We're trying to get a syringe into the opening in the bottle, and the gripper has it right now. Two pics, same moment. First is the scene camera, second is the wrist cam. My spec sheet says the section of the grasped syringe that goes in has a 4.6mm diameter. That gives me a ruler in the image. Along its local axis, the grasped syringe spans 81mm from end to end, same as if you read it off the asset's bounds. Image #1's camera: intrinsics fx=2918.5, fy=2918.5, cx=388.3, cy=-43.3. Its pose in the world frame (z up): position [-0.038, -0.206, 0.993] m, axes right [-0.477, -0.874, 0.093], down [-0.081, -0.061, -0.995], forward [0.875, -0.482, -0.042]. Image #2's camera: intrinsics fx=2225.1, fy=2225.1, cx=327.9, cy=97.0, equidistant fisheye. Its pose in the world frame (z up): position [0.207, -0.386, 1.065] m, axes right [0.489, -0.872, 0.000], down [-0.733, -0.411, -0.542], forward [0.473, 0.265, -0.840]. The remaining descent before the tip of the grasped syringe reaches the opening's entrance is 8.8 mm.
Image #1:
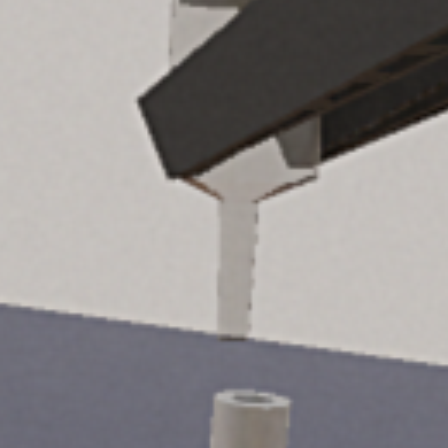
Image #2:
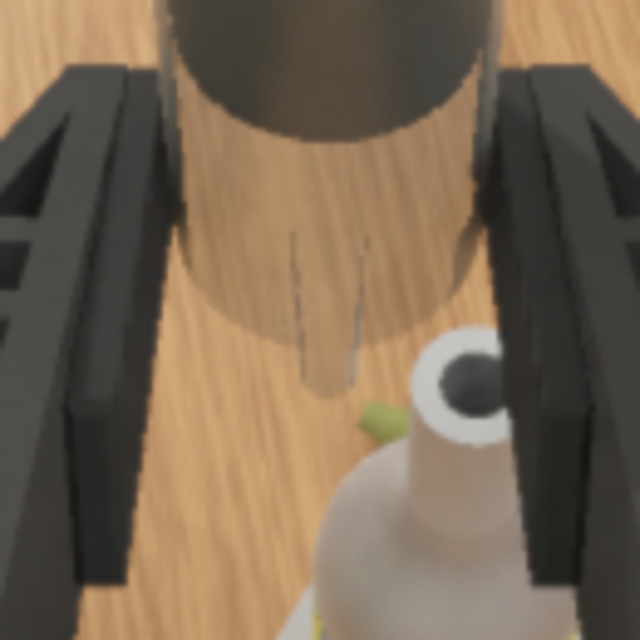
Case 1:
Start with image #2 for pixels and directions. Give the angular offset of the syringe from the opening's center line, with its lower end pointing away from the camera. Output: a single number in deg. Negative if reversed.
-3

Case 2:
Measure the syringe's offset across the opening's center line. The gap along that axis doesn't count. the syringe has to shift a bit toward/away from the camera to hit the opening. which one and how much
away, 4 mm

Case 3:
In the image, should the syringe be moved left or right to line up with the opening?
Right

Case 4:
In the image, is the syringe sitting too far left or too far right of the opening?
Left
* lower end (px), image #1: (232, 339)
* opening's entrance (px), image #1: (252, 399)
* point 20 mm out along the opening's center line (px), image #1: (268, 233)
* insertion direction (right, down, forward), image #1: [-0.09, 0.99, 0.04]
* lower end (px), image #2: (328, 374)
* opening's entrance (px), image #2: (476, 385)
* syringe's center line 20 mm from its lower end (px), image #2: (328, 208)
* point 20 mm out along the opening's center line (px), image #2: (495, 246)
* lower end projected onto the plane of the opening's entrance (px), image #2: (328, 429)
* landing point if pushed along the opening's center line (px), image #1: (225, 414)

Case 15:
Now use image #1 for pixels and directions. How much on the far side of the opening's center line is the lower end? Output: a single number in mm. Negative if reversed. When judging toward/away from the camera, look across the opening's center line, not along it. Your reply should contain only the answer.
-10

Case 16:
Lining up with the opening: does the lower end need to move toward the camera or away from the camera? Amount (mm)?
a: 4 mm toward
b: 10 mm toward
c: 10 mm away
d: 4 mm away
c
